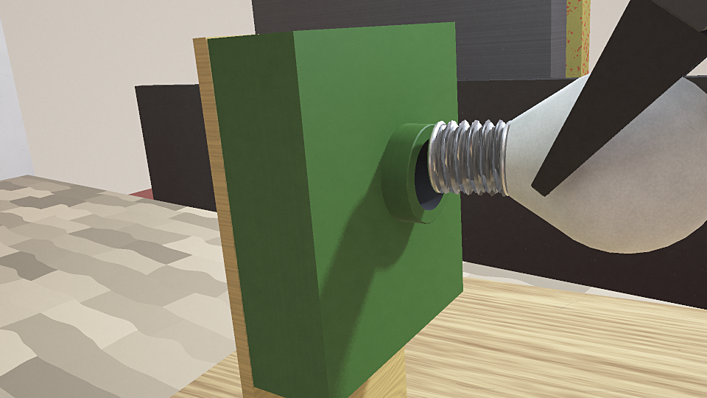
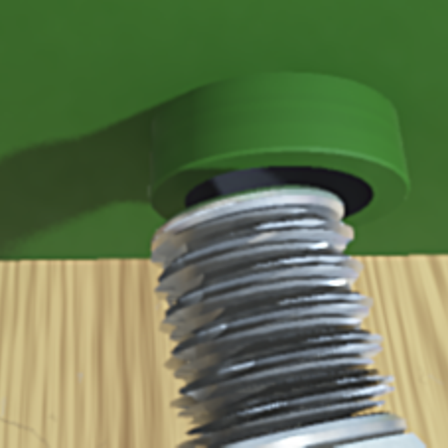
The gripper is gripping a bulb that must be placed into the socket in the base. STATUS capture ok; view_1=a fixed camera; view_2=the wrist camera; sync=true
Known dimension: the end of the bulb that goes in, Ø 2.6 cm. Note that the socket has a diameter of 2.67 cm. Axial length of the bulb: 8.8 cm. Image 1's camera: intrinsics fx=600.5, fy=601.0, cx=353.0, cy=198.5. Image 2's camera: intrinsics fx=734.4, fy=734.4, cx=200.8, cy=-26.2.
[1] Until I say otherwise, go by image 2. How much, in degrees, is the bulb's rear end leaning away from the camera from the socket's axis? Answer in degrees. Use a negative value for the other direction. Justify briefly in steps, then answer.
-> If it were straight, the bulb would be seen about 72° from end-on
It's seen about 73° from end-on
Its rear end leans 73 - 72 = 1° further from the camera, so its leading end points nearer to the camera
Final answer: 1
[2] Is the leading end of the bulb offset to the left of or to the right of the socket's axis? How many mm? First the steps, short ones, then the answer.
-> Leading end at (246, 222), socket at (278, 201)
Gap along the axis ≈ 5.3 mm
Pushed straight in, it lands at (244, 182)
Its miss has a component of 33.0 px to the left
Scale that way ≈ 7.3 px/mm
Offset = 33.0 / 7.3 = 4.5 mm
Final answer: left, 4.5 mm
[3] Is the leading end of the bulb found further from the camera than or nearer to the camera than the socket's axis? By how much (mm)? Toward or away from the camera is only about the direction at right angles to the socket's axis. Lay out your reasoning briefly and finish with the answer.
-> Image 2: leading end at (246, 222), socket at (278, 201)
Image 1: leading end at (437, 157), socket at (431, 174)
Let g be the gap along the axis, d the offset away from image 2's camera, and s the offset to the right in image 2
s ≈ -4.5 mm
In image 2 it looks 2.3 mm out along the axis: 0.95 g + 0.32 d + 0.01 s = 2.3
In image 1 it looks -6.1 mm across the axis (down is positive): 0.94 d - 0.34 s = -6.1
Solving: g = 5.2 mm, d = -8.1 mm
Final answer: nearer, 8.1 mm
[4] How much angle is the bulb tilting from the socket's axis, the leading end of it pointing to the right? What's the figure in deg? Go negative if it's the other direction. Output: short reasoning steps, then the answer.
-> Leading end at (246, 222)
20 mm back along its center line: (283, 397)
If it were straight, that would be at (254, 400)
The difference has a component of 28.4 px to the right
At about 8.88 px/mm, that's 28.4 / 8.88 = 3.2 mm
Its rear end leans asin(3.2 / 20) = 9° that way, so its leading end points to the left
Final answer: -9
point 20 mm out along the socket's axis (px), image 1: (483, 177)
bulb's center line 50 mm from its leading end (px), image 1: (590, 159)
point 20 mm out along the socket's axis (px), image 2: (290, 358)
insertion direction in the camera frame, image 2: [-0.01, -0.81, 0.59]
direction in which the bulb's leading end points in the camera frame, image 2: [-0.17, -0.79, 0.58]
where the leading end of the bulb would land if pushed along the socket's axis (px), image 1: (424, 156)
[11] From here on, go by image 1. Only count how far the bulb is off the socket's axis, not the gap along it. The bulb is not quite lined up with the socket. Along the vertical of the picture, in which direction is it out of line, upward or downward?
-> Upward
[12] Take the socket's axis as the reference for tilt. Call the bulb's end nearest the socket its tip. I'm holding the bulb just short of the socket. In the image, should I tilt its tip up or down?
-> Up
